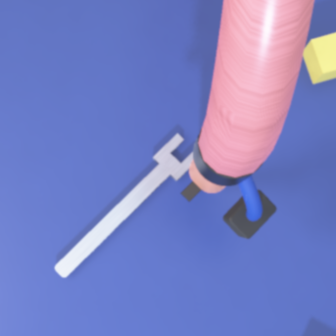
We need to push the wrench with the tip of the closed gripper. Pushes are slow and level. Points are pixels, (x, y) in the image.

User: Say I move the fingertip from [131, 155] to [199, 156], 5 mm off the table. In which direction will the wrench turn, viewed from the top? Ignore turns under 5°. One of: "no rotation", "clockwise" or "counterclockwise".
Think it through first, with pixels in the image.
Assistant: In the image, it goes mostly right.
The center of mass is at [131, 202].
The push's line passes above the center of mass.
Pushing right, above the center of mass, turns it clockwise.
Answer: clockwise
